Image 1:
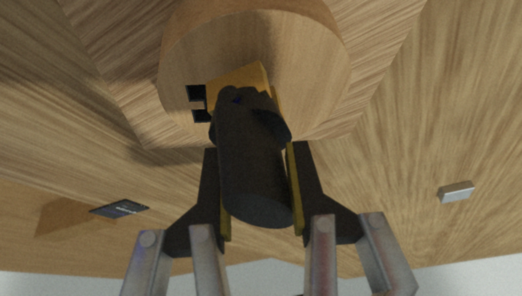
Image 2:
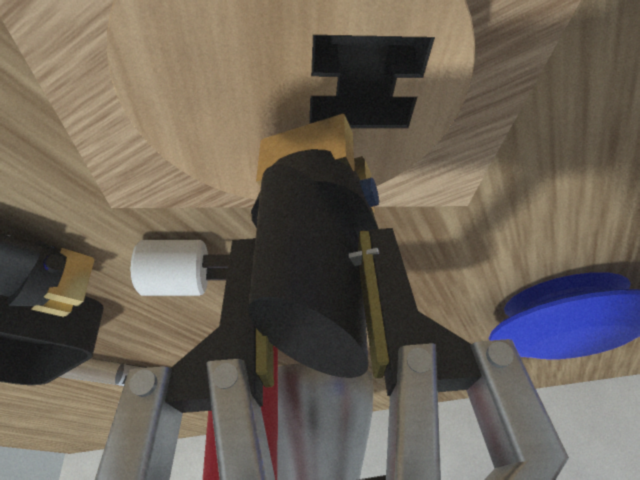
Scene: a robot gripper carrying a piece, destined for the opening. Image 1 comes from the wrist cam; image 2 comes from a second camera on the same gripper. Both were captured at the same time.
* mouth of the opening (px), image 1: [219, 104]
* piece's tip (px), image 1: [244, 87]
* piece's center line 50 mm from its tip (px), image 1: [262, 201]
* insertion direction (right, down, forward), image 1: [-0.10, -0.85, 0.51]
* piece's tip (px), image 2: [318, 154]
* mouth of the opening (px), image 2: [366, 86]
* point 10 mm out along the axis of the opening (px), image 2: [370, 114]
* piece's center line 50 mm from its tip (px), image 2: [316, 325]
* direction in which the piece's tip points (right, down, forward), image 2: [0.00, -0.83, 0.55]
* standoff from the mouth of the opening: 6.4 mm
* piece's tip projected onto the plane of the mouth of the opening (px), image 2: [317, 138]
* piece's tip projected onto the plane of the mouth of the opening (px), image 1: [243, 76]
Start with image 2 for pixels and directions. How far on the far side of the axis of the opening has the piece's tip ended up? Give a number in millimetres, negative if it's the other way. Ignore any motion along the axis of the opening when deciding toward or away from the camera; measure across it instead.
15.6
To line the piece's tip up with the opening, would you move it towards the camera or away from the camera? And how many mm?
towards, 15.6 mm
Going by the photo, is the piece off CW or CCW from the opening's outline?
It's off 25° CCW.
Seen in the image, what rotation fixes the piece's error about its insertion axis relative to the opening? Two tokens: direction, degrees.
clockwise 25
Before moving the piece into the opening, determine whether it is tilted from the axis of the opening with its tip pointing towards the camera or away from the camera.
away
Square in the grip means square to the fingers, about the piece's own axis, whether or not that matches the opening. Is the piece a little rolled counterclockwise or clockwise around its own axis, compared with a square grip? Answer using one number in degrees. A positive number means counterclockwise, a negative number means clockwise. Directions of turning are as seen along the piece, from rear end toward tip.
20
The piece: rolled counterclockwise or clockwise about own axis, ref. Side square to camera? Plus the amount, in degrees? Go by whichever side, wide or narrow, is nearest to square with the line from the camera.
counterclockwise, 23°
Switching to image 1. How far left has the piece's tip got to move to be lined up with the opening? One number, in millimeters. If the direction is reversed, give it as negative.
11.4
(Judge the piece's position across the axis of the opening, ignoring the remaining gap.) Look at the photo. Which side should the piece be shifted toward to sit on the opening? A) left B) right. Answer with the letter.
A
